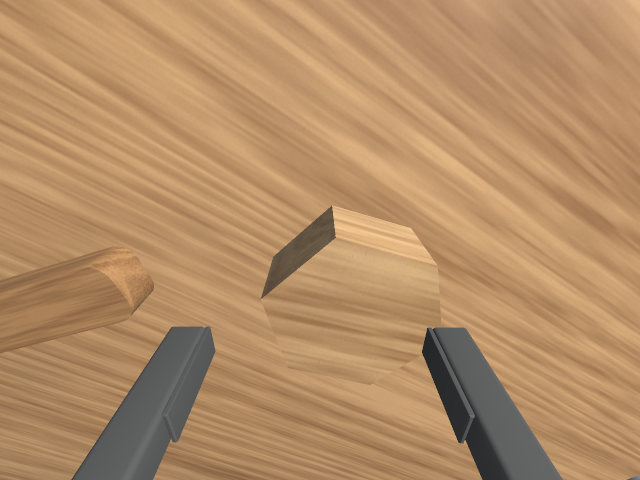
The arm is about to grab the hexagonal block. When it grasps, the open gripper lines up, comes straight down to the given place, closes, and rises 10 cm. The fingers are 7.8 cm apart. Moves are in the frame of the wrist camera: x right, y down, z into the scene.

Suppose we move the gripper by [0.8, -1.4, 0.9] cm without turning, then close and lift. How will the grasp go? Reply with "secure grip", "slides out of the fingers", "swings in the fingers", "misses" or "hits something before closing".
secure grip

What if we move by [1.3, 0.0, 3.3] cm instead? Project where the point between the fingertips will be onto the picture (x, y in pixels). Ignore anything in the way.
[346, 315]
